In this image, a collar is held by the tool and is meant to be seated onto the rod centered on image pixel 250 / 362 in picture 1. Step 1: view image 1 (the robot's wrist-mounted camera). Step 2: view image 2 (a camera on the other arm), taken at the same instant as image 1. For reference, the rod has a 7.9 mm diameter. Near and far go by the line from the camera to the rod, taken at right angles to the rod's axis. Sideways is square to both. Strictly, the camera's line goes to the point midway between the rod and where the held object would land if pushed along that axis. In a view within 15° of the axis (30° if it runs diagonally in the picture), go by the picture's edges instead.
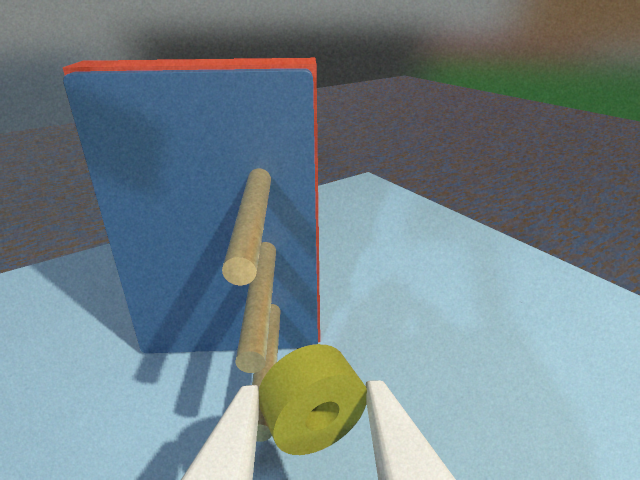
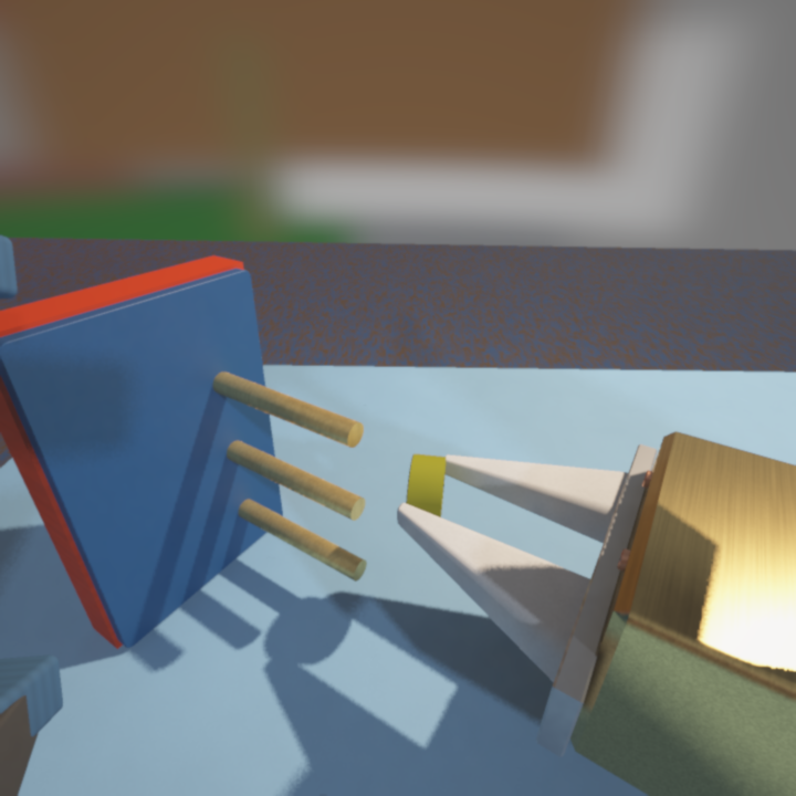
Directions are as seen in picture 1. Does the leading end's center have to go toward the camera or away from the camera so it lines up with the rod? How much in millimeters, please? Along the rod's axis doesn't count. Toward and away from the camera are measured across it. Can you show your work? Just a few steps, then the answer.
Picture 1: leading end at x=303, y=382, rod at x=250, y=362
Picture 2: leading end at x=410, y=488, rod at x=358, y=509
Let g be the gap along the axis, d the offset away from picture 1's camera, and s the offset to the right in picture 1
s ≈ 13.6 mm
In picture 1 it looks 3.5 mm out along the axis: 0.71 g + 0.7 d - 0.05 s = 3.5
In picture 2 it looks -13.1 mm across the axis (down is positive): 0.73 d - 0.69 s = -13.1
Solving: g = 10.9 mm, d = -5.1 mm
=> 5.1 mm away
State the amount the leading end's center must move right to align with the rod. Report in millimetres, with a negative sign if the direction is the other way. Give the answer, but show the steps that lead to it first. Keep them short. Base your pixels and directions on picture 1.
Leading end at x=303, y=382, rod at x=250, y=362
Gap along the axis ≈ 11.0 mm
Pushed straight on, it lands at x=303, y=350
Its miss has a component of 51.6 px right
Scale that way ≈ 3.79 px/mm
Offset = 51.6 / 3.79 = 13.6 mm
=> -13.6
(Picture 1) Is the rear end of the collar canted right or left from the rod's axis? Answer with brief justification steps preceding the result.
Leading end at x=303, y=382
10 mm back along its center line: x=321, y=413
If it were straight, that would be at x=303, y=417
The difference has a component of 17.6 px right
At about 4.46 px/mm, that's 17.6 / 4.46 = 3.9 mm
Its rear end leans asin(3.9 / 10) = 23° that way, so its leading end points left
=> Right
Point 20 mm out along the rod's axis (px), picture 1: x=241, y=427
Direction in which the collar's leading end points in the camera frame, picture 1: [-0.44, -0.44, 0.78]
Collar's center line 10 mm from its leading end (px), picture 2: x=440, y=491
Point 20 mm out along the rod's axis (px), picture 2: x=411, y=534
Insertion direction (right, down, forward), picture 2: [-0.85, -0.28, 0.45]
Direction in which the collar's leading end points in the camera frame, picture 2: [-0.99, -0.09, 0.13]
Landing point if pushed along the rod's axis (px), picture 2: x=382, y=476
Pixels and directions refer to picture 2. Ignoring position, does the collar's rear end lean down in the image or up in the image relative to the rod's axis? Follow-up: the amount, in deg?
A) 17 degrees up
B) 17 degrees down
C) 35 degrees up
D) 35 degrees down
A
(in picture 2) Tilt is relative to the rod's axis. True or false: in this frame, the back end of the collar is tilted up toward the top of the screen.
True
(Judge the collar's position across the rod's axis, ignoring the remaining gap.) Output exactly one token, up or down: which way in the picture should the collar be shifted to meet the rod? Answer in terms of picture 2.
down
